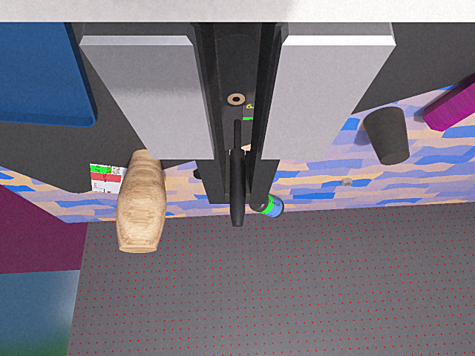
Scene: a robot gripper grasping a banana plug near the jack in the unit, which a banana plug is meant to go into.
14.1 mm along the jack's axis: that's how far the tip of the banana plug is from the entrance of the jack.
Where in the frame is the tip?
(237, 120)
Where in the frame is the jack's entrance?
(236, 99)
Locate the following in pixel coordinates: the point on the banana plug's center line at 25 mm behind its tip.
(237, 163)
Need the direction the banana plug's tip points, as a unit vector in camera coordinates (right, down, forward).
[0.00, -0.95, 0.33]
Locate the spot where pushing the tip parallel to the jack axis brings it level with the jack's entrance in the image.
(236, 99)
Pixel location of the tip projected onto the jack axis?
(237, 120)
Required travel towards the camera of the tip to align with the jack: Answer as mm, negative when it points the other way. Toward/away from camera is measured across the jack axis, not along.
0
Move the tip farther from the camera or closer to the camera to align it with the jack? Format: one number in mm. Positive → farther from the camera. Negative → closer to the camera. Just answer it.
0
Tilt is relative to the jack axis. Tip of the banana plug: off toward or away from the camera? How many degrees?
Toward, 6°
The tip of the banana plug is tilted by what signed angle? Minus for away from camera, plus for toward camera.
+6°
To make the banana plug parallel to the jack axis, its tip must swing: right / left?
left
